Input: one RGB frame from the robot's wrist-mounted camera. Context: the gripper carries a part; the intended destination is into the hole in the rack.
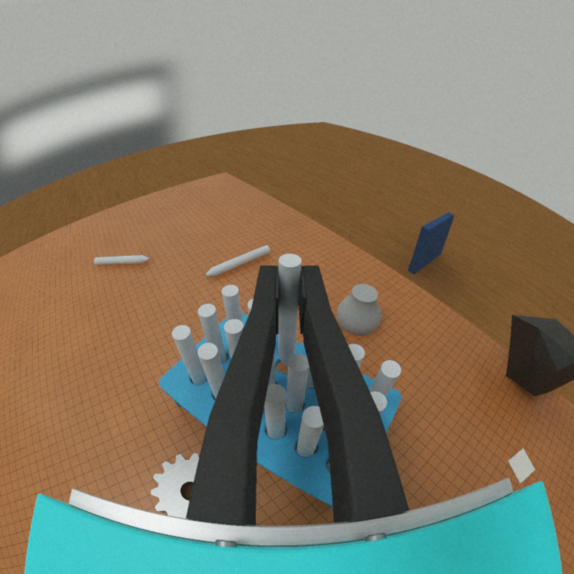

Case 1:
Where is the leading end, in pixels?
x=286, y=363
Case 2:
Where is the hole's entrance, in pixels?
x=285, y=365
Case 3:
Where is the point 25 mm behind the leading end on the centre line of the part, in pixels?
x=287, y=339
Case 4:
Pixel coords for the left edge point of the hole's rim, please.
x=276, y=364
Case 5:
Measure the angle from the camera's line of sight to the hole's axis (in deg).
33.0
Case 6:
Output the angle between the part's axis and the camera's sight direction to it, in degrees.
33.5
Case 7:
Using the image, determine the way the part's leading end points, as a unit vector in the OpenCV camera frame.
[-0.03, 0.77, 0.64]
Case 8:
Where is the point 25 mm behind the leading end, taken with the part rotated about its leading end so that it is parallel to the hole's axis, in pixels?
x=286, y=339
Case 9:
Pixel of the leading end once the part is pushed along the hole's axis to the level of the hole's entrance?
x=286, y=364
